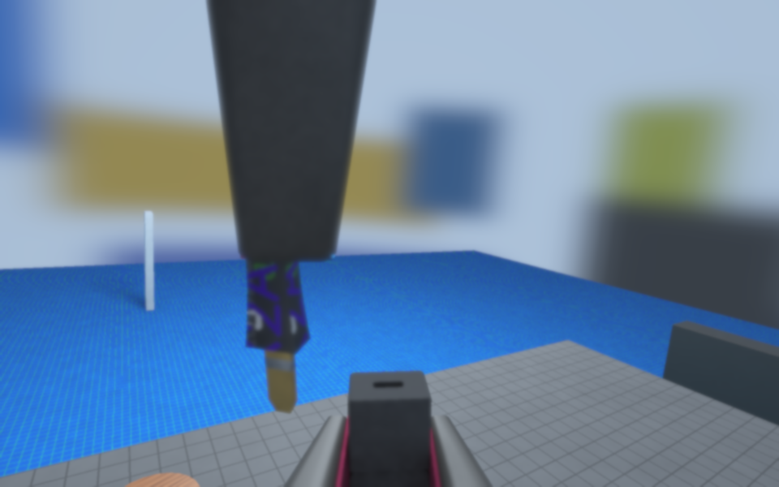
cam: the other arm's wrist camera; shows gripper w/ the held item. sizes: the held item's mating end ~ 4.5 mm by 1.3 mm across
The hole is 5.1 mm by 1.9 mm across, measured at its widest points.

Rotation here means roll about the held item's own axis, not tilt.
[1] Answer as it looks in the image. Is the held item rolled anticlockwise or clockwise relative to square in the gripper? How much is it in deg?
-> 31° clockwise
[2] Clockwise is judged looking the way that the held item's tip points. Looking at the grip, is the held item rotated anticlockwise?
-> No
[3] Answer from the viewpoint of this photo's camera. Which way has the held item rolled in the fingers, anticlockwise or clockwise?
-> Clockwise
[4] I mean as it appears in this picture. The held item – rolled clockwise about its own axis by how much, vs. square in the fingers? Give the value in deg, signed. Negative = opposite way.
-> 31
